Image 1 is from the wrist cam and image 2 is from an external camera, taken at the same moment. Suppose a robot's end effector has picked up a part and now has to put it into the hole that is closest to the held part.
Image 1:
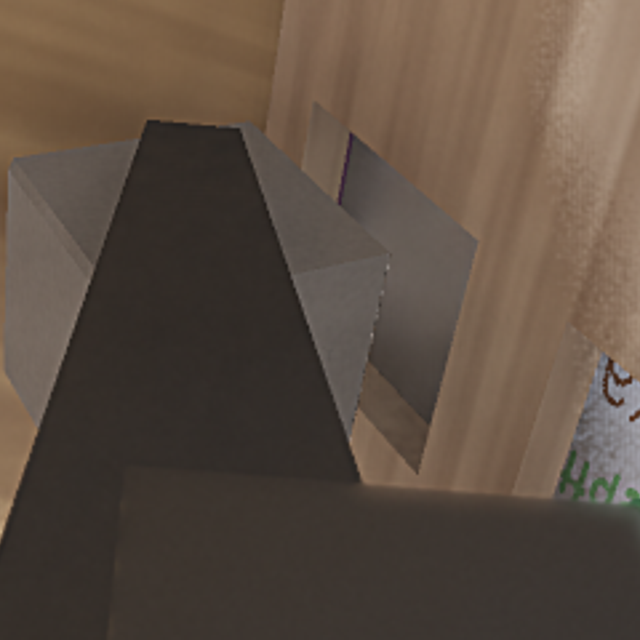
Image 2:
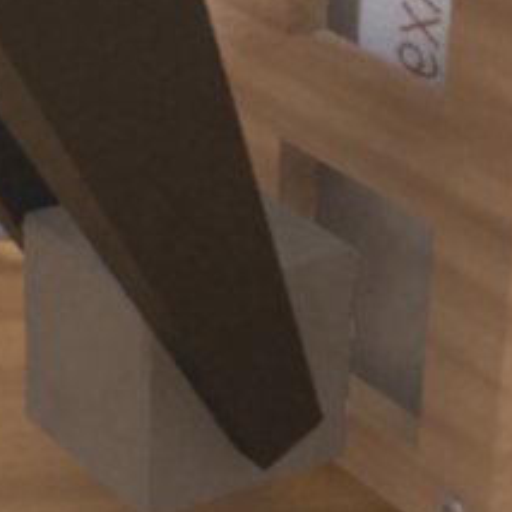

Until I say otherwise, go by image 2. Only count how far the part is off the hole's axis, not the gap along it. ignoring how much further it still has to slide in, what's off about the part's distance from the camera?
it's too far
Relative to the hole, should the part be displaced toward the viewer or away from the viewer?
Toward the viewer
